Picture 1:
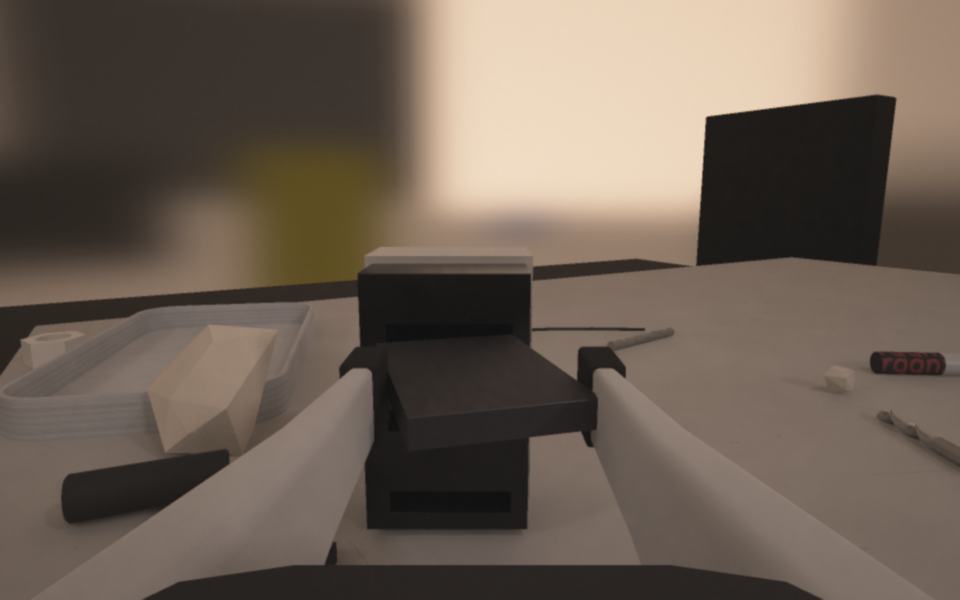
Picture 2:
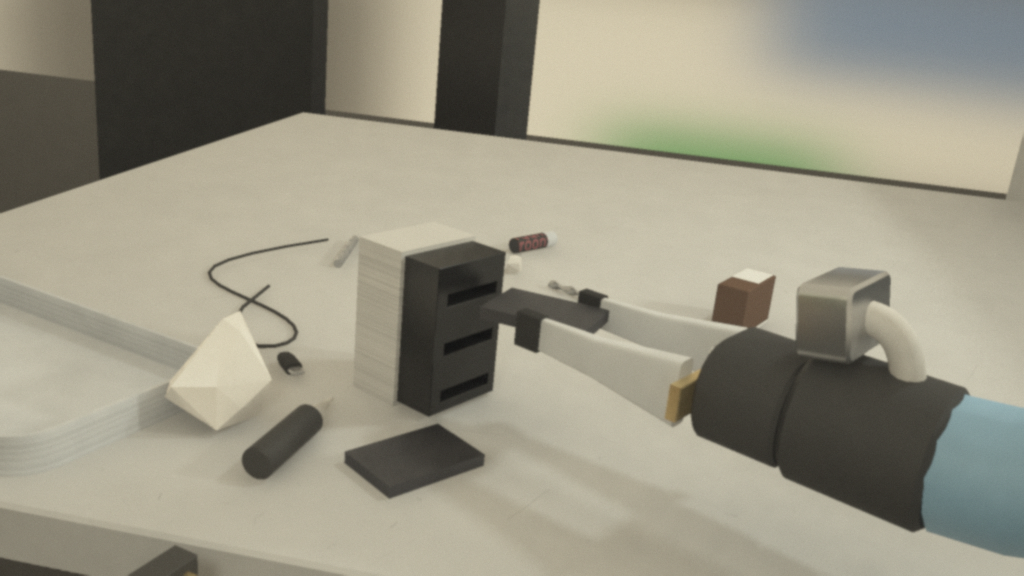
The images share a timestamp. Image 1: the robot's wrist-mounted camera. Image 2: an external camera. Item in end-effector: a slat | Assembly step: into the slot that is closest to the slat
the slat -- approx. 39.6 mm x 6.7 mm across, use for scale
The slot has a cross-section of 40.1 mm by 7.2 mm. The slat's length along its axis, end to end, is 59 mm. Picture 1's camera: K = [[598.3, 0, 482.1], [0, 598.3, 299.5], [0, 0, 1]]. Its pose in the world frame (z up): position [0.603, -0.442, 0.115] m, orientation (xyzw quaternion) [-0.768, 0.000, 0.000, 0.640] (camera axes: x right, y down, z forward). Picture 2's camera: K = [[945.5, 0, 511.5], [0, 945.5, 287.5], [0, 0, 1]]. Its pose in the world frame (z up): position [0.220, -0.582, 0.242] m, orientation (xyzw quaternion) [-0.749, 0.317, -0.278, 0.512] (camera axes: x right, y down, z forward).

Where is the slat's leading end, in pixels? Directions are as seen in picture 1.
(446, 349)
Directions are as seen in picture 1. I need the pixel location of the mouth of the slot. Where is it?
(448, 336)
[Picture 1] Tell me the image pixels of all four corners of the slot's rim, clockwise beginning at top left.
(384, 325), (512, 325), (512, 347), (385, 347)
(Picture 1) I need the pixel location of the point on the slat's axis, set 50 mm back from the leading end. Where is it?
(496, 409)
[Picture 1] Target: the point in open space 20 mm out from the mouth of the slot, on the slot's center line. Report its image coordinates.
(444, 353)
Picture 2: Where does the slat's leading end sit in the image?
(495, 302)
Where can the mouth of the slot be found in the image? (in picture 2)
(472, 293)
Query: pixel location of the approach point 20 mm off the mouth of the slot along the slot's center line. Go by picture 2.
(500, 304)
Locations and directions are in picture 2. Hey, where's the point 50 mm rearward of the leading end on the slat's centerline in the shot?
(581, 322)
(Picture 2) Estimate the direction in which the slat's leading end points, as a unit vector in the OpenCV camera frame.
[-0.90, -0.21, 0.37]
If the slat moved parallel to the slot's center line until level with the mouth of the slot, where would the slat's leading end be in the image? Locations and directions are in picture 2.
(473, 293)
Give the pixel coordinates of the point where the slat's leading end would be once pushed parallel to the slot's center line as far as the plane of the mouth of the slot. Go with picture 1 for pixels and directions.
(449, 336)
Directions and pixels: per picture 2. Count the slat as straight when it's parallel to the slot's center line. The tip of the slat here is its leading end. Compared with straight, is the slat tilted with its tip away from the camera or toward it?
It's tilted with its tip toward the camera.
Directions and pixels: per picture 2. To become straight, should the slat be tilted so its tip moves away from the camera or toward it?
It should be tilted so its tip moves away from the camera.
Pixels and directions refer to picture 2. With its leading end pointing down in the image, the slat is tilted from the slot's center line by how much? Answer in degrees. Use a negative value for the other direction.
7
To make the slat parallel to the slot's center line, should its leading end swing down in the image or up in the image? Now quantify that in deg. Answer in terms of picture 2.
up, 7°
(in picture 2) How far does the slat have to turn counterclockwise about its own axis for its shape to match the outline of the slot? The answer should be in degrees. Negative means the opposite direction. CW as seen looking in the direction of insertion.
0
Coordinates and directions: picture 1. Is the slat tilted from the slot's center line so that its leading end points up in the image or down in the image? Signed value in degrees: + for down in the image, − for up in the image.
0
